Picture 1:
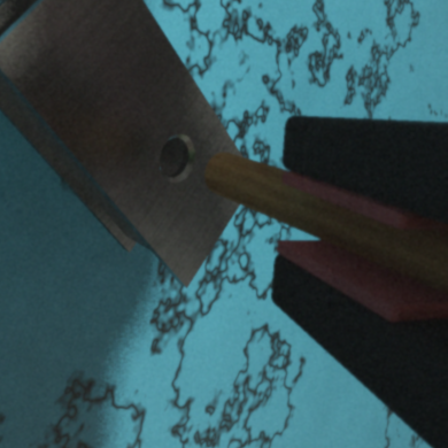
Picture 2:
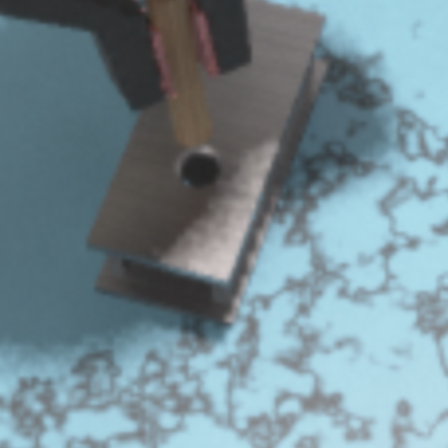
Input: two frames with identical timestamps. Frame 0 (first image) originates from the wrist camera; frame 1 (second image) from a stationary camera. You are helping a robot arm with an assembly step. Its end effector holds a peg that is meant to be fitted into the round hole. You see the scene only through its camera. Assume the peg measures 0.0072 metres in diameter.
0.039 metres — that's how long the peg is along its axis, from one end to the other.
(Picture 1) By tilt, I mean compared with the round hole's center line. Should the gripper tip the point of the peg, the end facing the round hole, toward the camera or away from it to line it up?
Toward the camera
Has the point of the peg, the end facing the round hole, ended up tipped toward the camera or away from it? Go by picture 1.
Away from it
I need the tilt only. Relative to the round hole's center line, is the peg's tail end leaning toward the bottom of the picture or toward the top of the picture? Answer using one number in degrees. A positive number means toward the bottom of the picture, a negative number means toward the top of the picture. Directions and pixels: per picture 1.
3
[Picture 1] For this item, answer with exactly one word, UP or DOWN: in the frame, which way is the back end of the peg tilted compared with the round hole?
DOWN
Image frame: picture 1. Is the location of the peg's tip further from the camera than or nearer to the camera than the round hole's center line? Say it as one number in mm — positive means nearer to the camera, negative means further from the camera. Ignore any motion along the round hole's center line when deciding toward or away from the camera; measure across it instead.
1.2
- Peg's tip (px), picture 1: (222, 173)
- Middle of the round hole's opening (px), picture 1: (177, 158)
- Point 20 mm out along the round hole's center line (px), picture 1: (279, 188)
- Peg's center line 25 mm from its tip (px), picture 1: (382, 231)
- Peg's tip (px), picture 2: (193, 132)
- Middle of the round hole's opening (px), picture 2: (199, 167)
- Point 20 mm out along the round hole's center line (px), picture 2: (192, 110)
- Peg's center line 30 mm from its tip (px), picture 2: (171, 23)
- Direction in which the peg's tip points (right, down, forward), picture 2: [0.10, 0.72, 0.69]
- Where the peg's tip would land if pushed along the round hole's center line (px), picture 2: (197, 162)
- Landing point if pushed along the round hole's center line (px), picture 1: (173, 158)
